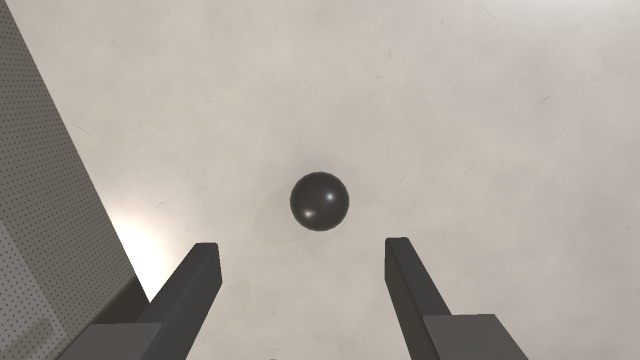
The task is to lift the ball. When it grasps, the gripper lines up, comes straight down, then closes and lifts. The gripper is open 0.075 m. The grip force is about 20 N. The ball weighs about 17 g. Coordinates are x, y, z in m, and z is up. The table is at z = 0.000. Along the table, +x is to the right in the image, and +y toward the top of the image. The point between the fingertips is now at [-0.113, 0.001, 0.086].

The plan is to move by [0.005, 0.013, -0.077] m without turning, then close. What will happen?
It's held firmly, and lifts cleanly.

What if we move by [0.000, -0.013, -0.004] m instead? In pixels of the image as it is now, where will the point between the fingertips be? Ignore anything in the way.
[303, 280]

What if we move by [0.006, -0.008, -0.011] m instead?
[316, 264]

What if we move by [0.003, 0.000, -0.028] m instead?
[310, 234]

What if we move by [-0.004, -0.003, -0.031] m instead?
[298, 237]
